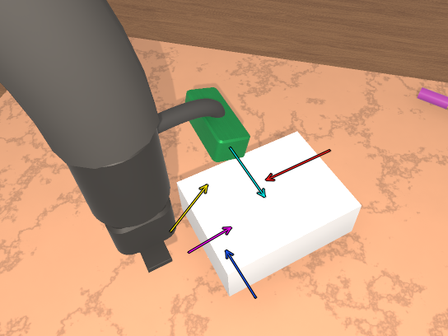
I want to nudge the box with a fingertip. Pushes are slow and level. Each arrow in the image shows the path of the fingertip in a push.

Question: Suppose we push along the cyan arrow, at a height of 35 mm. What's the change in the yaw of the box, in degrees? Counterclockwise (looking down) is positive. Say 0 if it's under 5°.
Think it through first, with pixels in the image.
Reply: The push goes from (230, 147) to (264, 196).
In the image, it goes mostly down.
The center of mass is at (266, 207). Projected to the push's height, it's at (266, 202).
The push's line passes through the center of mass.
Pushing down, through the center of mass, slides it with almost no turn.
Answer: 0
